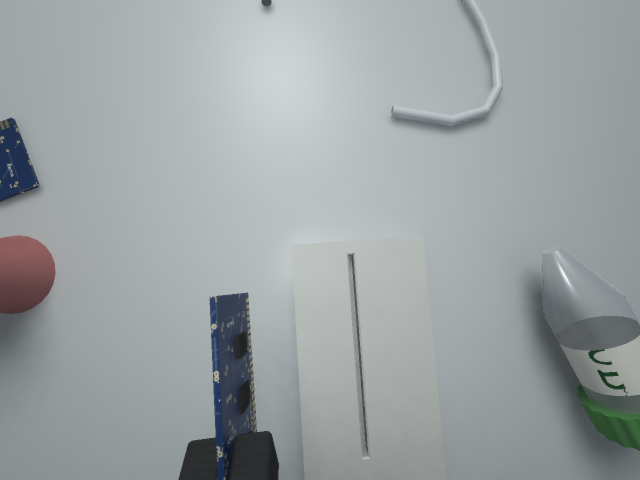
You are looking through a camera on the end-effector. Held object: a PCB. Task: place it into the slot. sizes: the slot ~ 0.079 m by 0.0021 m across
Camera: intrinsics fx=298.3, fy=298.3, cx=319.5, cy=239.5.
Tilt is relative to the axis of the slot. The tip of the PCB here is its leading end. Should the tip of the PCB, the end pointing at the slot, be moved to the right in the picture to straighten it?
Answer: No

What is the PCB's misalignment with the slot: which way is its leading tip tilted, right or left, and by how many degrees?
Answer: Right, 2 degrees

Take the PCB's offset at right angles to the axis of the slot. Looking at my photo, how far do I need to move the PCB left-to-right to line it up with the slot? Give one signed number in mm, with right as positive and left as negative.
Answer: +39 mm

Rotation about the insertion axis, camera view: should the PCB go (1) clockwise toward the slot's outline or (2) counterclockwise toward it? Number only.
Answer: 1

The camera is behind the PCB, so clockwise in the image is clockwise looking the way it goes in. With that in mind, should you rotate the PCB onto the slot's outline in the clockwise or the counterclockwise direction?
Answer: Rotate it in the clockwise direction.

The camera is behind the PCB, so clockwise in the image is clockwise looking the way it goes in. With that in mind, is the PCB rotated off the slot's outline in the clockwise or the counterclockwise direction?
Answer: It's rotated off in the counterclockwise direction.

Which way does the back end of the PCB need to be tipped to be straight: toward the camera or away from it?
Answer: The back end needs to be tipped away from the camera.

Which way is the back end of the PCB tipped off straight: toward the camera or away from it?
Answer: The back end is tipped toward the camera.

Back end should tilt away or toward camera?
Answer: away

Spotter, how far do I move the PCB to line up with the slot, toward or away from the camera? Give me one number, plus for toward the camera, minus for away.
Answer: +11 mm
